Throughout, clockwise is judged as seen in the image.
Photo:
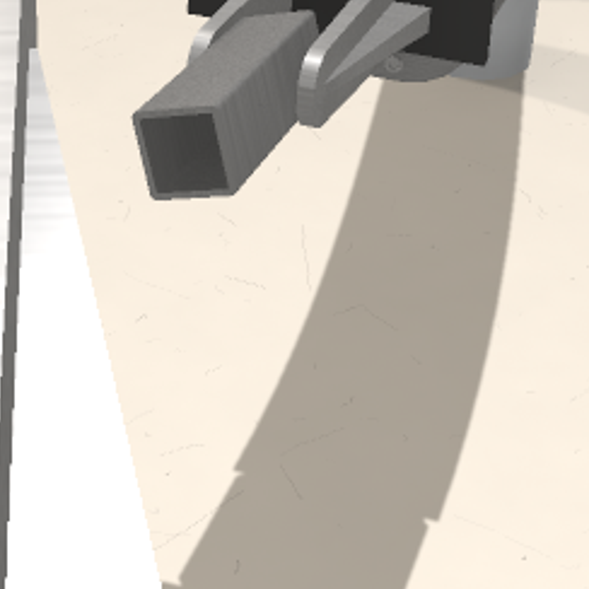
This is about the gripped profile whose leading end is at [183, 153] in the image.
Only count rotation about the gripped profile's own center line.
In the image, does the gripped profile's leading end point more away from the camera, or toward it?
toward
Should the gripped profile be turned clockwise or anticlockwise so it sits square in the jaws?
clockwise
